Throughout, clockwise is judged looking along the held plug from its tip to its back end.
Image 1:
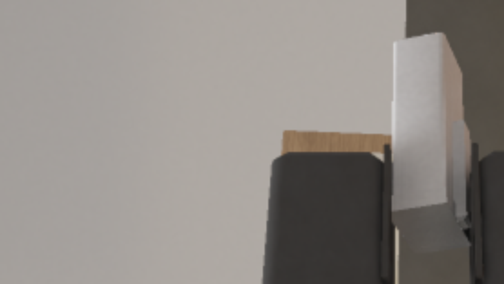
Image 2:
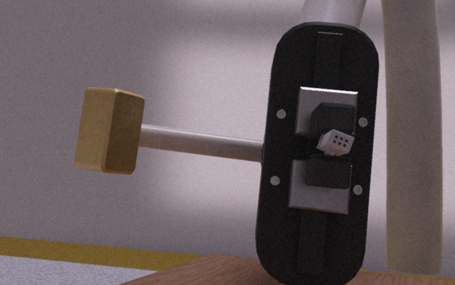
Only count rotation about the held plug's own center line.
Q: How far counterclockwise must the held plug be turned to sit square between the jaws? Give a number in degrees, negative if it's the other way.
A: 17
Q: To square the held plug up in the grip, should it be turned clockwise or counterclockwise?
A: Counterclockwise
